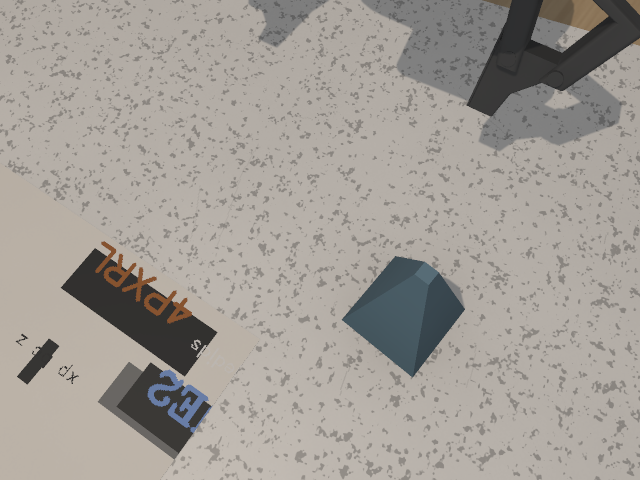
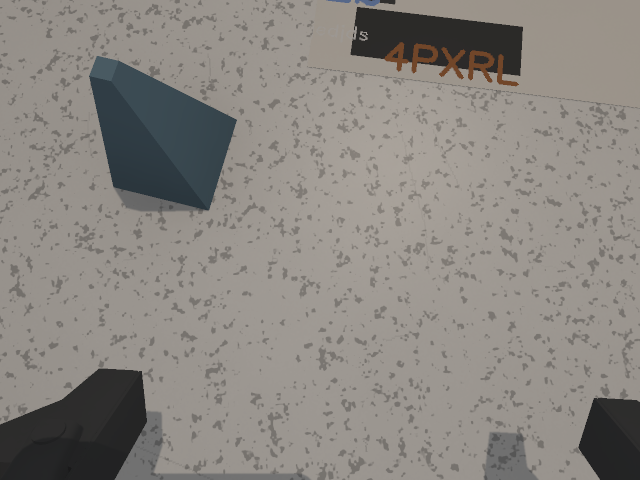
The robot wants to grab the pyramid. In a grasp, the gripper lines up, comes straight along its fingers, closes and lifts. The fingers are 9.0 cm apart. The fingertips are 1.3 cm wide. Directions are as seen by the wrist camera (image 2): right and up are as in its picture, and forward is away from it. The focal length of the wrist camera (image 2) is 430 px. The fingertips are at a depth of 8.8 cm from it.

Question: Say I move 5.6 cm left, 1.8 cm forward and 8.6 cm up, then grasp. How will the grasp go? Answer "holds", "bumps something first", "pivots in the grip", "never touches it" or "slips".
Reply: slips

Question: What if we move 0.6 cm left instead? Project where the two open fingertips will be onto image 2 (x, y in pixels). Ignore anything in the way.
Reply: [113, 396] and [554, 423]

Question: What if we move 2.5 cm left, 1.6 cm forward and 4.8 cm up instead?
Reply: [68, 174] and [441, 194]
